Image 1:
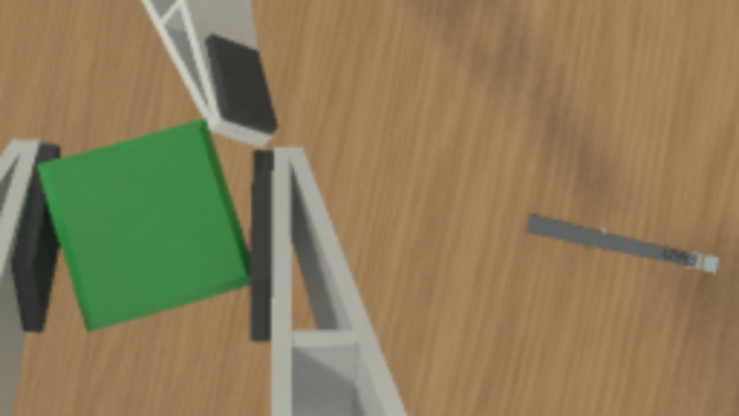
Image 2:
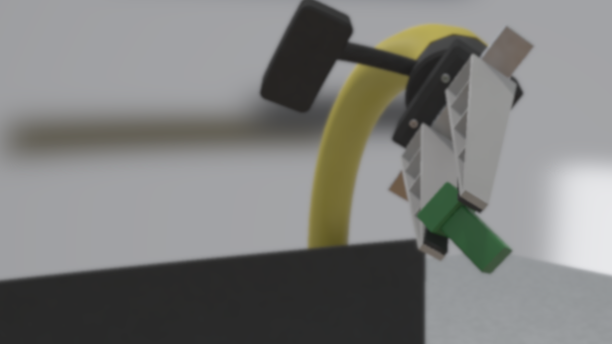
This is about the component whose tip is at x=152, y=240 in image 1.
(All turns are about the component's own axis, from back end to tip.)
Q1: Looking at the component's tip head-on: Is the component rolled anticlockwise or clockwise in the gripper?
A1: Clockwise
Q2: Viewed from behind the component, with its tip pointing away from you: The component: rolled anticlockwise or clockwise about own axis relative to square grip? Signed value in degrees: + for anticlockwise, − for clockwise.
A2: 18
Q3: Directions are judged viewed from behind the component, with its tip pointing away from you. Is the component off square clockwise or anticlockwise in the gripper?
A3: Anticlockwise
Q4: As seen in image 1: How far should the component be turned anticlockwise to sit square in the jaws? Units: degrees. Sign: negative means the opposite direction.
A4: -18
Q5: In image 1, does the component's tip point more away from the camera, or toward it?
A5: Away
